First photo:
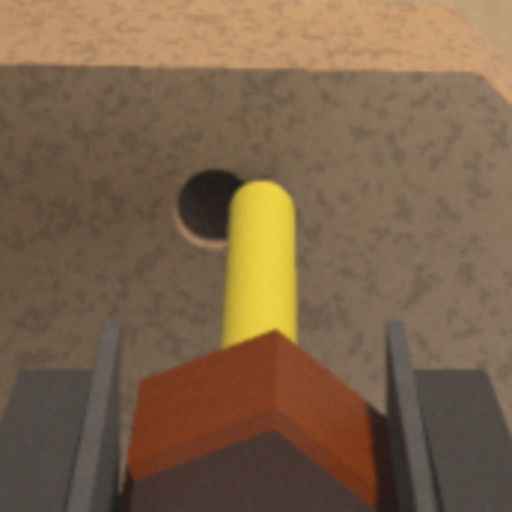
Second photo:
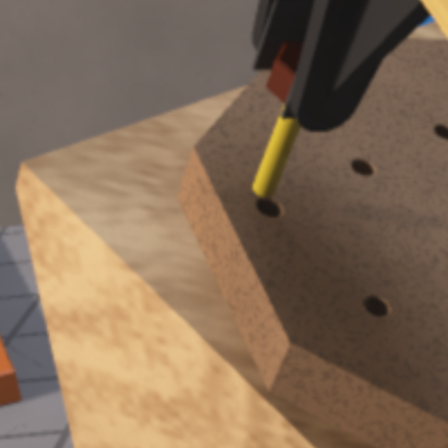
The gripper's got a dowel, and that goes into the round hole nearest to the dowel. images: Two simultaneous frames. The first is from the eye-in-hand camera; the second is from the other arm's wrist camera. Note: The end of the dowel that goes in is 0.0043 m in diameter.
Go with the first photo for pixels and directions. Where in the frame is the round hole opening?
(214, 208)

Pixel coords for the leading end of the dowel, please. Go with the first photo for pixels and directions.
(261, 213)

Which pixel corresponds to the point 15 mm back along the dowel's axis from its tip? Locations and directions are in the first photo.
(258, 348)

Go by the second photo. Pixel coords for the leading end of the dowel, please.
(263, 189)

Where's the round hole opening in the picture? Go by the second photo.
(269, 207)

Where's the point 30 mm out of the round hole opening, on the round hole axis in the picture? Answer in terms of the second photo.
(315, 85)

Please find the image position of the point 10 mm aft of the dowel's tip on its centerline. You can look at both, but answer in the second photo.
(278, 151)

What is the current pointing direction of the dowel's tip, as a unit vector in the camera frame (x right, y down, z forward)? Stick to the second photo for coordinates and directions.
[-0.36, 0.67, 0.65]

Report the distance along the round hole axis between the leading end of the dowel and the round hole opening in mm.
1.7 mm

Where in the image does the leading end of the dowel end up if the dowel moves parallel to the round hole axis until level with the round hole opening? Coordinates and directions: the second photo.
(261, 196)

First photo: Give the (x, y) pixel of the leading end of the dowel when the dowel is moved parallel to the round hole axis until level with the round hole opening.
(261, 201)

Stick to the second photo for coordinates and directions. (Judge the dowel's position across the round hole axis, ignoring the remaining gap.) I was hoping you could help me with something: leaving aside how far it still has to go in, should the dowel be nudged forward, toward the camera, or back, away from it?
forward

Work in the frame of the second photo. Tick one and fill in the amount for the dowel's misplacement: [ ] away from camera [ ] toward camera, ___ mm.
Away from camera, 2.4 mm

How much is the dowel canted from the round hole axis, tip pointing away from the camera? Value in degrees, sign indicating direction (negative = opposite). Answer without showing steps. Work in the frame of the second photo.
1

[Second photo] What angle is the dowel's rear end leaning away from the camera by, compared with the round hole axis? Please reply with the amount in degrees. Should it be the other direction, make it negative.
-1
